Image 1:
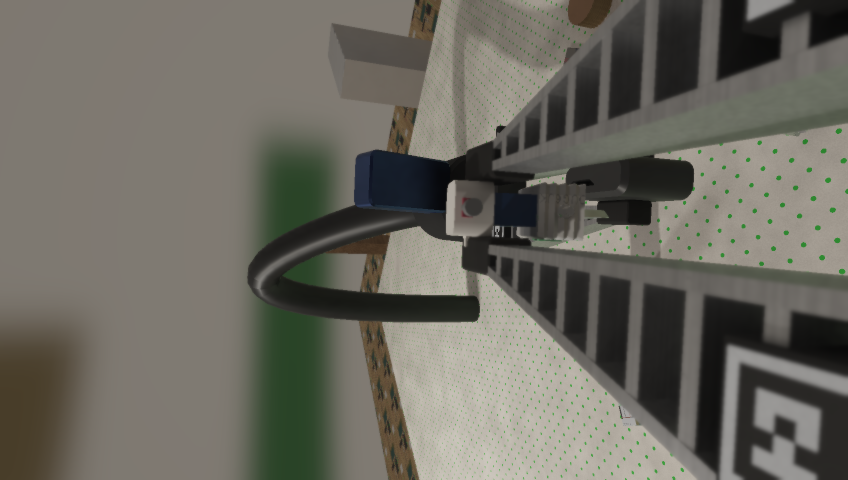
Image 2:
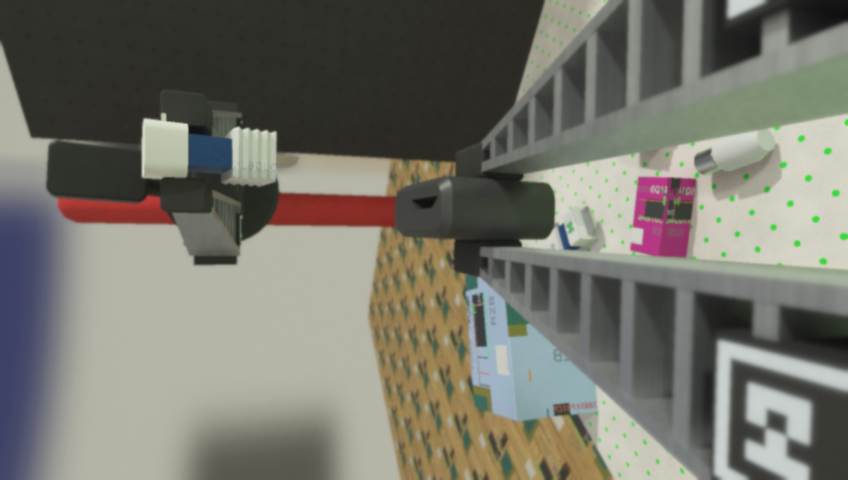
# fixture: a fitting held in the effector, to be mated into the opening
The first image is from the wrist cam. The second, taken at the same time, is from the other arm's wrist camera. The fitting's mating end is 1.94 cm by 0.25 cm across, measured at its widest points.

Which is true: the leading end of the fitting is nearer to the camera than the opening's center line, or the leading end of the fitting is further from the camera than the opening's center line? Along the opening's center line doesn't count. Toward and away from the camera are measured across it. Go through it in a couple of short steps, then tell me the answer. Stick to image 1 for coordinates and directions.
Image 1: leading end at (596, 214), opening at (580, 183)
Image 2: leading end at (292, 163), opening at (423, 203)
Let g be the gap along the axis, d the offset away from image 1's camera, and s the offset downward in image 1
s ≈ 11.2 mm
In image 1 it looks -5.9 mm out along the axis: 0.84 g + 0.55 d - 0.02 s = -5.9
In image 2 it looks 48.8 mm out along the axis: 0.93 g - 0.35 d - 0.01 s = 48.8
Solving: g = 30.9 mm, d = -57.6 mm
Answer: nearer
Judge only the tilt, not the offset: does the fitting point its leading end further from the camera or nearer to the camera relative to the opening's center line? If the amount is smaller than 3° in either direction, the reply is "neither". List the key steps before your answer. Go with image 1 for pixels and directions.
Leading end at (596, 214)
30 mm back along its center line: (503, 210)
If it were straight, that would be at (509, 210)
The difference has a component of 8.2 px further from the camera
At about 1.4 px/mm, that's 8.2 / 1.4 = 5.9 mm
Its rear end leans asin(5.9 / 30) = 11° that way, so its leading end points nearer to the camera
Answer: nearer
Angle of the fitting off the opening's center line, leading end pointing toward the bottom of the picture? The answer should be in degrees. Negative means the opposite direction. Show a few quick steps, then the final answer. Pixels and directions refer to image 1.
Leading end at (596, 214)
30 mm back along its center line: (503, 210)
If it were straight, that would be at (509, 210)
The difference has a component of 1.9 px toward the bottom of the picture
At about 3.27 px/mm, that's 1.9 / 3.27 = 0.6 mm
Its rear end leans asin(0.6 / 30) = 1° that way, so its leading end points toward the top of the picture
Answer: -1
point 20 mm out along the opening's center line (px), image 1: (540, 180)
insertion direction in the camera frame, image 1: [0.96, 0.03, 0.26]
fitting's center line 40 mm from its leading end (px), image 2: (167, 151)
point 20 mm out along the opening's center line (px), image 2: (352, 200)
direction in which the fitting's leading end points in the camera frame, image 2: [0.85, 0.00, 0.53]
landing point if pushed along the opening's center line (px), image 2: (373, 168)
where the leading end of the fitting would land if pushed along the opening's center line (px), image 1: (675, 218)
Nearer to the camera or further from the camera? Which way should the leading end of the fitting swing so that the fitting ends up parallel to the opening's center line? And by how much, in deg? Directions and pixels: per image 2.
nearer, 11°
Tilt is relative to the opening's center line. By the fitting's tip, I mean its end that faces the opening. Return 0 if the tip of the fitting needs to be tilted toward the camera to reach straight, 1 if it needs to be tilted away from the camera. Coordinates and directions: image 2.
0
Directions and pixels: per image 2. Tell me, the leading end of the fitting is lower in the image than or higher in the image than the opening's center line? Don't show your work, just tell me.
higher
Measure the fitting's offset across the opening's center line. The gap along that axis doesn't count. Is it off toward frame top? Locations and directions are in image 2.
Yes
